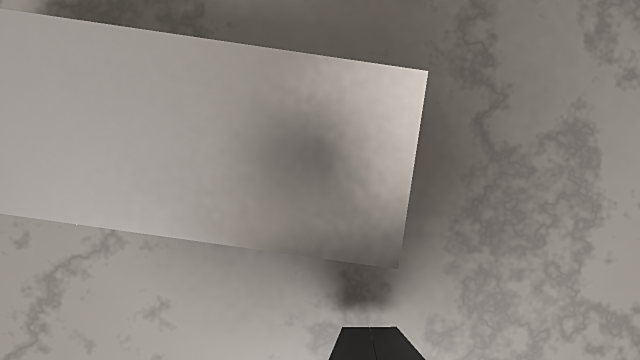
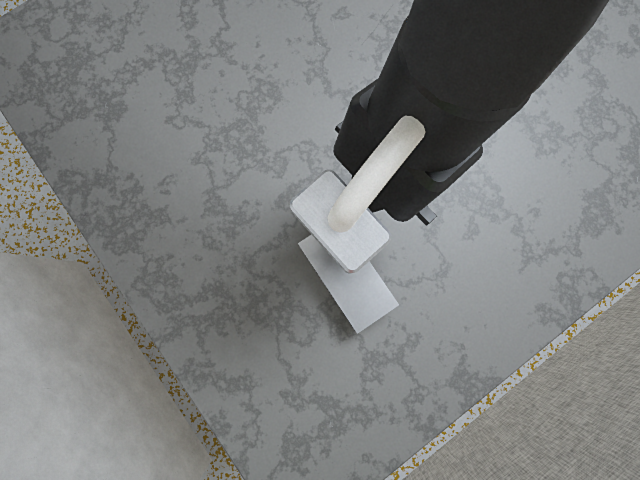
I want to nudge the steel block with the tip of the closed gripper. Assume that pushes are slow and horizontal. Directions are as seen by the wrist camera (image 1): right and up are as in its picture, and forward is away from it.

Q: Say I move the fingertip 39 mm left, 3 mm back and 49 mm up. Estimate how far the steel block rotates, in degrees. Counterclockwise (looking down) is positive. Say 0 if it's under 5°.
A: 8

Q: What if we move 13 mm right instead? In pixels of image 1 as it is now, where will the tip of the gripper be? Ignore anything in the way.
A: [417, 335]

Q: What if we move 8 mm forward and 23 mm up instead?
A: [365, 242]

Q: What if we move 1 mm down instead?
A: [368, 337]

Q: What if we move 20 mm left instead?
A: [293, 335]
